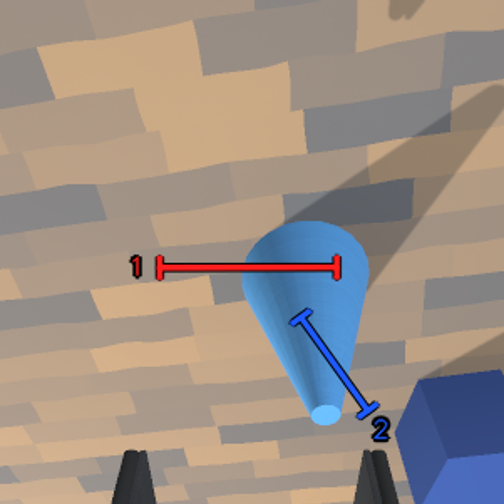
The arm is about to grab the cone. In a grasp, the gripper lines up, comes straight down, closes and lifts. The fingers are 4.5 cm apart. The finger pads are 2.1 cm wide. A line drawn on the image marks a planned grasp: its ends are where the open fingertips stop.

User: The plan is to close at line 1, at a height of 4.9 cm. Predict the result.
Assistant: The fingers miss it, and close on air.
